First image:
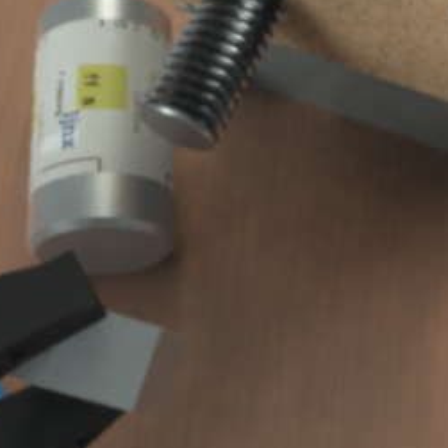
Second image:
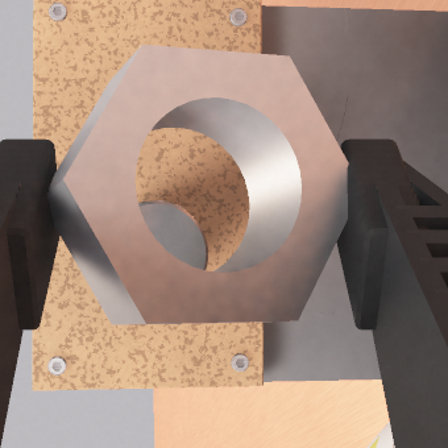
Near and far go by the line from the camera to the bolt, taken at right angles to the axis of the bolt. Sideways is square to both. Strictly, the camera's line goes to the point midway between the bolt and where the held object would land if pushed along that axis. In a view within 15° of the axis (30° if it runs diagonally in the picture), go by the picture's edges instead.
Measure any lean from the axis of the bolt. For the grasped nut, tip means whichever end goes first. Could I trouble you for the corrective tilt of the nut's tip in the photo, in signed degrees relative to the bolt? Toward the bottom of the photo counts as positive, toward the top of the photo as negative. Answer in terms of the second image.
-4°
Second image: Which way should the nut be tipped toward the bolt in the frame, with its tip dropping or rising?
rising
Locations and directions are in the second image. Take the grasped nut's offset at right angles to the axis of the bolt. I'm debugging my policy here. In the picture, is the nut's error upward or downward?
Upward
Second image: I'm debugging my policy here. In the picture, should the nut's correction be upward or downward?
Downward
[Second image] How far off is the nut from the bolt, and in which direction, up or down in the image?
7 mm up
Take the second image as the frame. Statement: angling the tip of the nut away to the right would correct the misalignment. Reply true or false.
true
